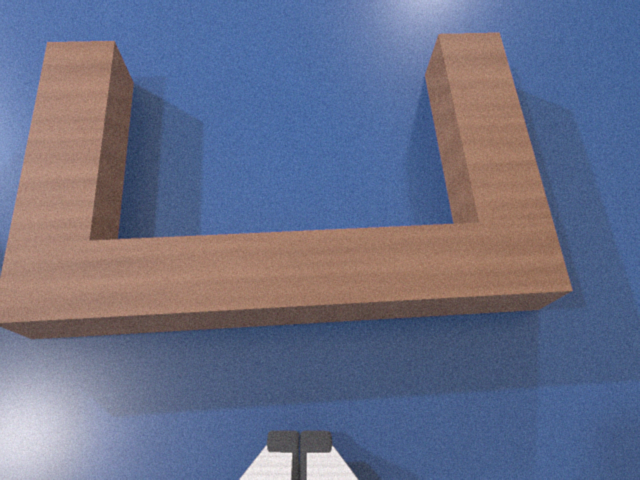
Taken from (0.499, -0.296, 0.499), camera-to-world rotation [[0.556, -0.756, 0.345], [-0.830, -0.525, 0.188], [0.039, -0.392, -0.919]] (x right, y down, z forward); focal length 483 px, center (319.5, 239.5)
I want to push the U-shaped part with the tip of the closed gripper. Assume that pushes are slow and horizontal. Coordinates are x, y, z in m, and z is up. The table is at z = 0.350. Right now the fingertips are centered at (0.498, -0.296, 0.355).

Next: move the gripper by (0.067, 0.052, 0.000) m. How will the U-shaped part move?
It slides along with almost no turn.

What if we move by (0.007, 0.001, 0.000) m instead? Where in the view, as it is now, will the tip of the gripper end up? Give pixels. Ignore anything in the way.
(310, 425)

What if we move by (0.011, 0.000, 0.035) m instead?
(328, 403)
